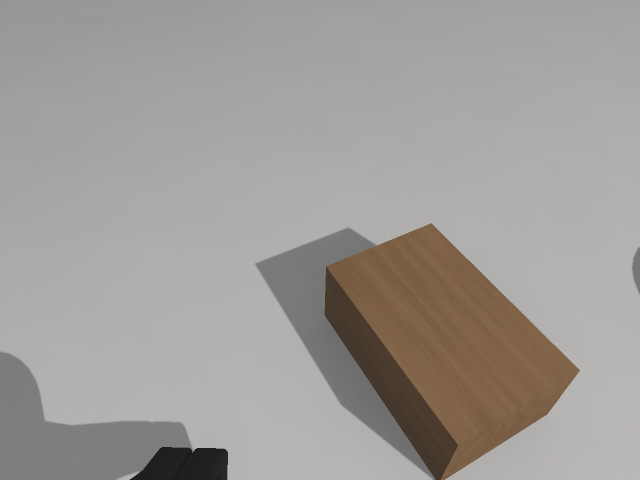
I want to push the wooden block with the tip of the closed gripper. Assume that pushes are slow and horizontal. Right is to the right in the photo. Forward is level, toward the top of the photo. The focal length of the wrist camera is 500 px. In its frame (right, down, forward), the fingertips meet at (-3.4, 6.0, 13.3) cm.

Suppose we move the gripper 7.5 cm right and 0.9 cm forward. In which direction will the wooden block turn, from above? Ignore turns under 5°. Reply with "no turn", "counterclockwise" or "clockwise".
counterclockwise

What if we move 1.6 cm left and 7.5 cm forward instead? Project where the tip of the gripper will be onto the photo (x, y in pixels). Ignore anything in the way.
(184, 255)
